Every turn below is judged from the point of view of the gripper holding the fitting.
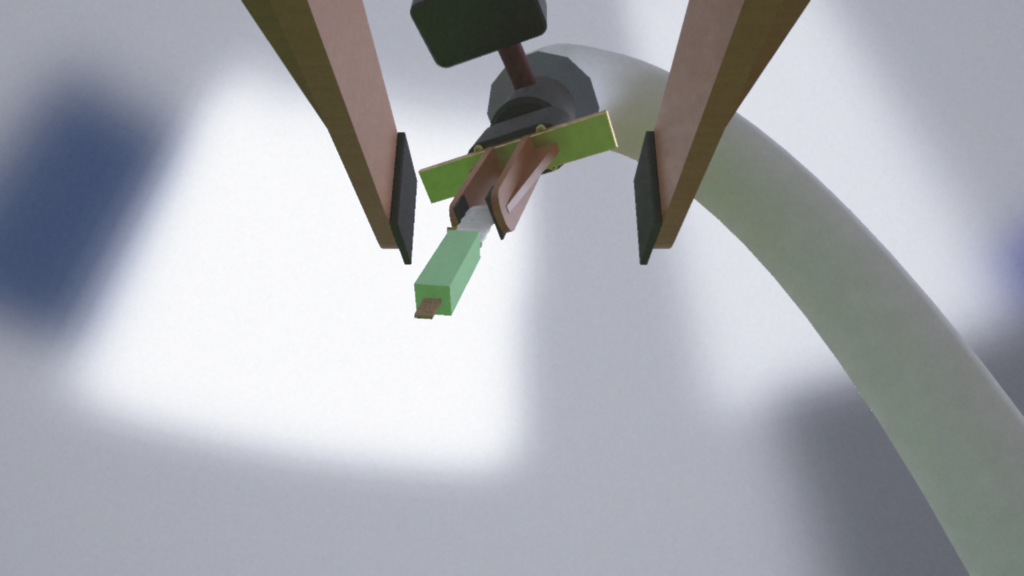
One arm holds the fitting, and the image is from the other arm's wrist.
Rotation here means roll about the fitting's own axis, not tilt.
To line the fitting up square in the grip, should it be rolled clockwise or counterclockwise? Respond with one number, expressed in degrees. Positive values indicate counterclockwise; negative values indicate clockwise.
-19
